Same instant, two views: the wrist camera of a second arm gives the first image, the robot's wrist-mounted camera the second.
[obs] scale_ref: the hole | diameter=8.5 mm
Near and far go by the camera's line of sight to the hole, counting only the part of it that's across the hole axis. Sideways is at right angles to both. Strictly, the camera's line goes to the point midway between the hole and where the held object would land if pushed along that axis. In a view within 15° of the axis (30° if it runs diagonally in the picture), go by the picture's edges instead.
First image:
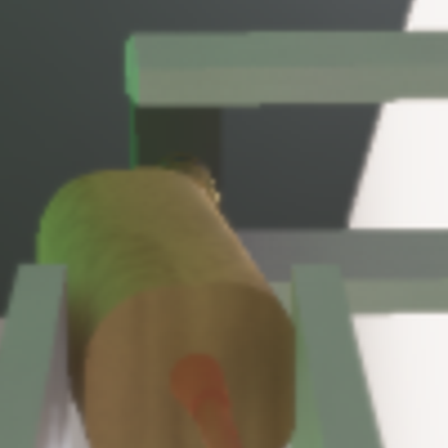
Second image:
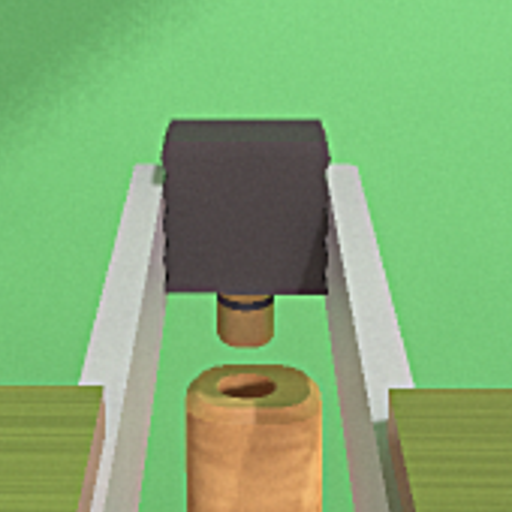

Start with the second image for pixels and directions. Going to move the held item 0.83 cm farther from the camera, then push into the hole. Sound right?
No. Tilt the held item's tail end 8° farther from the camera, pivoting on its leading end. Then make that move, and push it straight in.
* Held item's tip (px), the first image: (183, 207)
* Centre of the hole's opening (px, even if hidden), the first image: (128, 243)
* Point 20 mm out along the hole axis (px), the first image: (100, 188)
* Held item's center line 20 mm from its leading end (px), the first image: (173, 158)
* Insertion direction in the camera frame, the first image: [0.19, 0.20, -0.96]
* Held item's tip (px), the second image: (245, 335)
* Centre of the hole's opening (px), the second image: (246, 385)
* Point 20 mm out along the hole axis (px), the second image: (245, 252)
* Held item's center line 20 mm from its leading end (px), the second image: (245, 200)
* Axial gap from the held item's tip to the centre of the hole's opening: 1.07 cm
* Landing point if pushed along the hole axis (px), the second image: (246, 409)
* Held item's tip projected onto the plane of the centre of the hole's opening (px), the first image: (202, 238)
